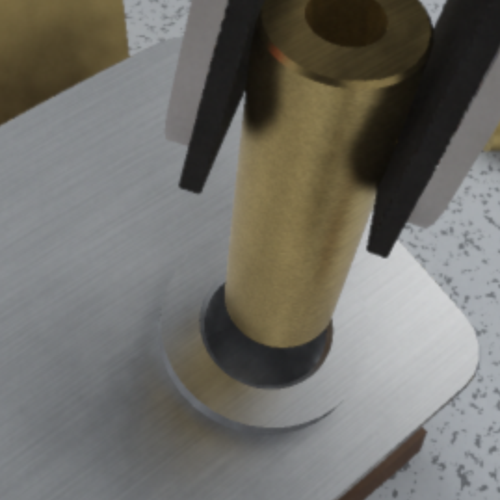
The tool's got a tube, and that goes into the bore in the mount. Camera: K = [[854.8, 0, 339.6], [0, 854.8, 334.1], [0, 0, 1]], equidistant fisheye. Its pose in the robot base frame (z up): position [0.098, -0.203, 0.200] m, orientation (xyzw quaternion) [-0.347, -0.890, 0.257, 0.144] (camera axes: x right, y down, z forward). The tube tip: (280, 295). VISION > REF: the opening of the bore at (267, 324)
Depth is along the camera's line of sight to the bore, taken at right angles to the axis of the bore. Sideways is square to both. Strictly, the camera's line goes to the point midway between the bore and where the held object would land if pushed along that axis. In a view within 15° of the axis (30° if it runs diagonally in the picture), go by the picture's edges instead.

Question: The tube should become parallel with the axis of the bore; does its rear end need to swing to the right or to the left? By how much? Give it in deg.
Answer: right, 5.8 degrees
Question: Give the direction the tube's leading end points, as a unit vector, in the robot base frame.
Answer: [-0.06, -0.19, -0.98]
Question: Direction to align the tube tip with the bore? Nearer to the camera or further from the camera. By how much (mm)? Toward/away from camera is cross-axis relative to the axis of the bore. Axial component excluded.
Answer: nearer, 2.3 mm
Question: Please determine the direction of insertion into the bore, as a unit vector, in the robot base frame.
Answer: [0.00, -0.27, -0.96]
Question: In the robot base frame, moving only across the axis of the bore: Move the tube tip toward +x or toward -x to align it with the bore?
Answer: +x
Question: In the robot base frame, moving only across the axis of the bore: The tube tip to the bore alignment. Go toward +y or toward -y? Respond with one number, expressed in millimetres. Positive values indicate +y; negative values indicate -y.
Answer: 1.1
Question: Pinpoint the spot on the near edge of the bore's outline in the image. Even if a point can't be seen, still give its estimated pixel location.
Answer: (241, 377)
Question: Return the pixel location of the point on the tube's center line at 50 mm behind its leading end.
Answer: (333, 70)
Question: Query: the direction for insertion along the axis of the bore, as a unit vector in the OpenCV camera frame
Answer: [-0.26, 0.37, 0.89]
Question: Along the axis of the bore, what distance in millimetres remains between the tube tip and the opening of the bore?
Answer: 6.1 mm
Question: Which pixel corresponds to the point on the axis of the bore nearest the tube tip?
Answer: (275, 308)
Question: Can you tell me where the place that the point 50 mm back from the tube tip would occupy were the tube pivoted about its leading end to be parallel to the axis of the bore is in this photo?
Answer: (384, 86)
